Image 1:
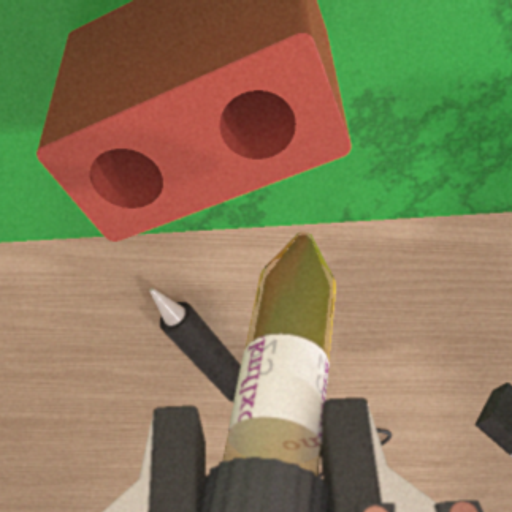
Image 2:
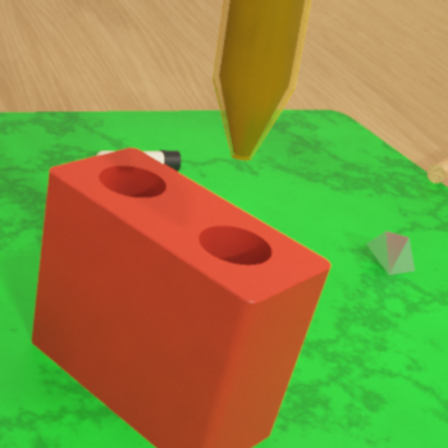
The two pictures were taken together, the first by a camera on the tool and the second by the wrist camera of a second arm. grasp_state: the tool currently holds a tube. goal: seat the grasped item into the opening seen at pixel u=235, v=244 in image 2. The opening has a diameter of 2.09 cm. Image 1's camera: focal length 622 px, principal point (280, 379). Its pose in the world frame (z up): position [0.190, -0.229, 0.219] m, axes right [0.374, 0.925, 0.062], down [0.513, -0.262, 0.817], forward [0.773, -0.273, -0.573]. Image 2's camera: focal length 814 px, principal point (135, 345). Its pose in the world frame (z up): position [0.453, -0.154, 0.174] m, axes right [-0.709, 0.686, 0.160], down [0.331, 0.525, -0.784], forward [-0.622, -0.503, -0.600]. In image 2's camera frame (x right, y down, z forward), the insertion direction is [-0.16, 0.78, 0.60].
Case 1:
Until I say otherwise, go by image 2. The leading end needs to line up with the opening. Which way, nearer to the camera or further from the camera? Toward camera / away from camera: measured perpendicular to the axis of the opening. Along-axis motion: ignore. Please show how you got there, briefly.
Image 2: leading end at (241, 157), opening at (235, 244)
Image 1: leading end at (304, 238), opening at (257, 126)
Let g be the gap along the axis, d the offset away from image 2's camera, and s the offset to the right in image 2
s ≈ -4.2 mm
In image 2 it looks 20.3 mm out along the axis: 0.88 g + 0.48 d + 0.01 s = 20.3
In image 1 it looks 10.0 mm across the axis (right is positive): -0.8 d + 0.6 s = 10.0
Solving: g = 31.7 mm, d = -15.6 mm
=> further
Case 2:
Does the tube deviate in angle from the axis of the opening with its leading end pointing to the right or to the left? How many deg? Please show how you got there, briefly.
Leading end at (241, 157)
30 mm back along its center line: (263, 24)
If it were straight, that would be at (274, 30)
The difference has a component of 12.5 px to the left
At about 4.56 px/mm, that's 12.5 / 4.56 = 2.7 mm
Its rear end leans asin(2.7 / 30) = 5° that way, so its leading end points to the right
=> right, 5 degrees
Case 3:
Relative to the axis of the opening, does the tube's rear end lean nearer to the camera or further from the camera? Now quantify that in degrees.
further, 9 degrees
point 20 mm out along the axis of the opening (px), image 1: (261, 172)
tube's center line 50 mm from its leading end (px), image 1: (280, 395)
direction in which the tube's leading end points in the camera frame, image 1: [0.12, -0.80, 0.58]
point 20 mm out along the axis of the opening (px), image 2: (253, 179)
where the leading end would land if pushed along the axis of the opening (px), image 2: (212, 268)
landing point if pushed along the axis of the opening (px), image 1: (295, 163)
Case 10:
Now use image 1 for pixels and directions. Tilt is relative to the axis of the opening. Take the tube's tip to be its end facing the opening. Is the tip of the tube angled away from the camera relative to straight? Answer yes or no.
yes
